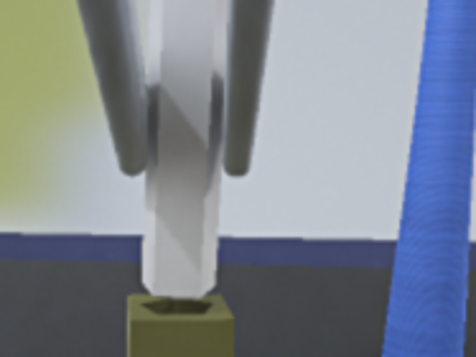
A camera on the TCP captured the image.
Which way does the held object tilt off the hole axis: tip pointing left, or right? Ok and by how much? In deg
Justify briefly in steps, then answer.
Tip at (177, 291)
30 mm back along its center line: (184, 124)
If it were straight, that would be at (179, 123)
The difference has a component of 5.3 px right
At about 5.77 px/mm, that's 5.3 / 5.77 = 0.9 mm
Its top leans asin(0.9 / 30) = 2° that way, so its tip points left
Final answer: left, 2°
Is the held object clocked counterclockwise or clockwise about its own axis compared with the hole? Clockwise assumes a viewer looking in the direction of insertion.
clockwise
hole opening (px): (178, 306)
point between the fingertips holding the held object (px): (185, 134)
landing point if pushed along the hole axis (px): (177, 306)
